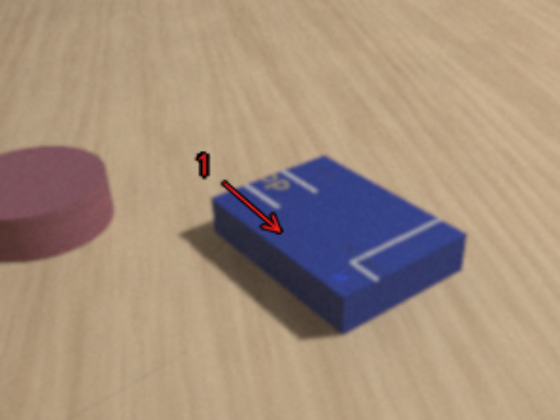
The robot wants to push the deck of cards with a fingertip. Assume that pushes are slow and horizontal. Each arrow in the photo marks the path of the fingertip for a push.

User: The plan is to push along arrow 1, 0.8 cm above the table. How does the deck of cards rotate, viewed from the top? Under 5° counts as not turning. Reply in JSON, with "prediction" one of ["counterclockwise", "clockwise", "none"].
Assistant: {"prediction": "counterclockwise"}
